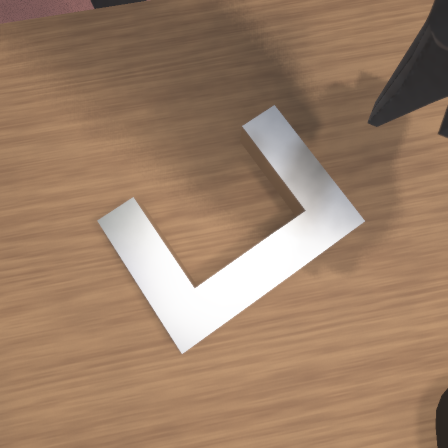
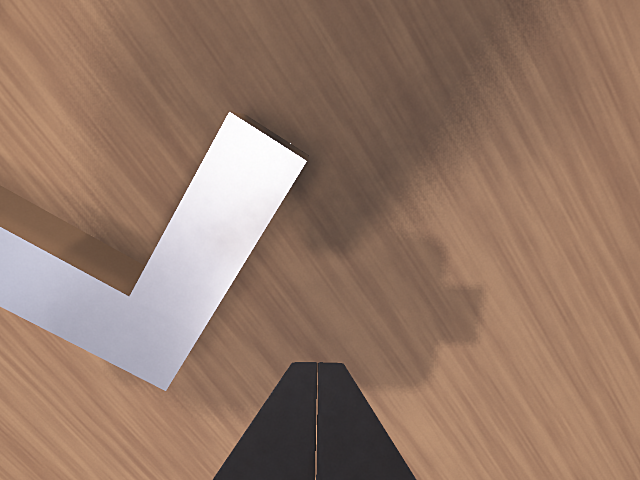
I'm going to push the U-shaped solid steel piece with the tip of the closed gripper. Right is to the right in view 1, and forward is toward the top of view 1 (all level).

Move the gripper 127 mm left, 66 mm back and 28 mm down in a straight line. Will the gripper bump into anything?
Yes
